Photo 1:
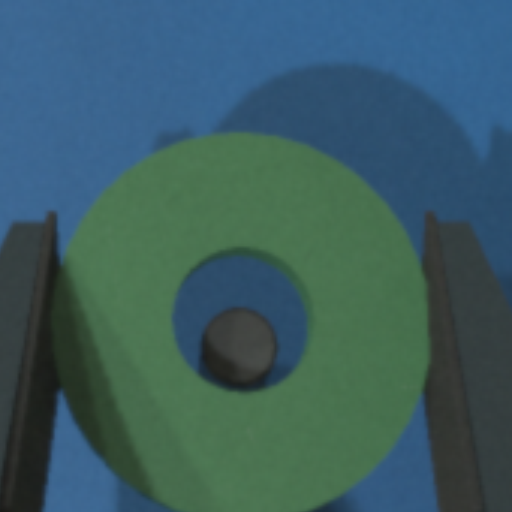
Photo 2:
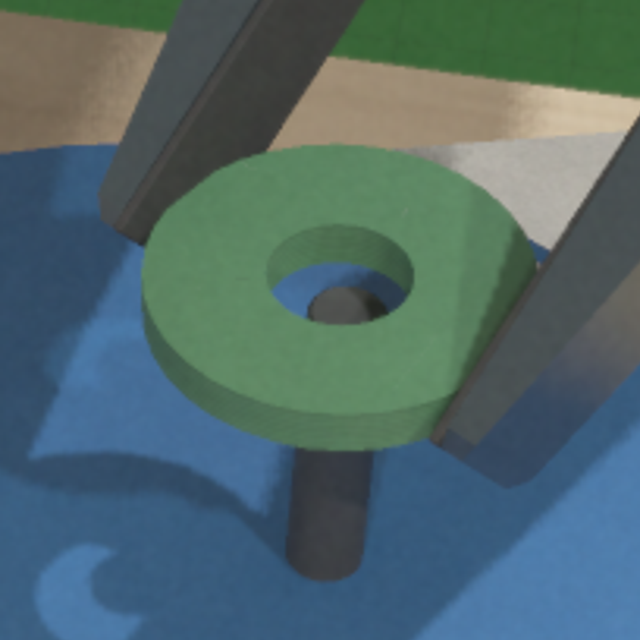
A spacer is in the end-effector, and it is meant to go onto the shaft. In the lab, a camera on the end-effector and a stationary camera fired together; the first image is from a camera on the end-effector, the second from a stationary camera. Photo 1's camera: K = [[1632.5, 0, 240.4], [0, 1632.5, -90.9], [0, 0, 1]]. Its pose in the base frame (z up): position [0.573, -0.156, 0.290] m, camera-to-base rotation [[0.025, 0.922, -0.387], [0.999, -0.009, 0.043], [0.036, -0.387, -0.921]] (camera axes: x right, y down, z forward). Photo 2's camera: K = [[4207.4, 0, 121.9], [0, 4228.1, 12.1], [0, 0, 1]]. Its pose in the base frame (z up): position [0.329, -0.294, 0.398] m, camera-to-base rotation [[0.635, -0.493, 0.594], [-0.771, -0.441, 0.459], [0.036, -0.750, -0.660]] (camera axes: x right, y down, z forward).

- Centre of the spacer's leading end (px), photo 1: x=238, y=326
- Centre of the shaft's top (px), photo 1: x=239, y=346
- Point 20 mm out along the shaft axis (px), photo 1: x=248, y=311
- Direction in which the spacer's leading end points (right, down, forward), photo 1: [-0.10, 0.38, 0.92]
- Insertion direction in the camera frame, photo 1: [-0.04, 0.39, 0.92]
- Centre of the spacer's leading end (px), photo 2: x=338, y=312
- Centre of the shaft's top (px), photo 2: x=348, y=311
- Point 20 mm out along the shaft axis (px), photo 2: x=364, y=147
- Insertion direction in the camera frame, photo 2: [-0.04, 0.75, 0.66]
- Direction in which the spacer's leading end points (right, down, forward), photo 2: [0.01, 0.78, 0.63]
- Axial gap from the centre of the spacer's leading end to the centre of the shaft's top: 1.2 mm
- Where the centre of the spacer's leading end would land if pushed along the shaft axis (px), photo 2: x=337, y=322
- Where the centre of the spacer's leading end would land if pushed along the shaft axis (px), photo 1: x=238, y=328

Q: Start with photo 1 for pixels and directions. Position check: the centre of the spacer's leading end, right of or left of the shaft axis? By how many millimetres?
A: Left, 0.1 mm

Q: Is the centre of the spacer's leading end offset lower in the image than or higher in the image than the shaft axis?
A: Higher
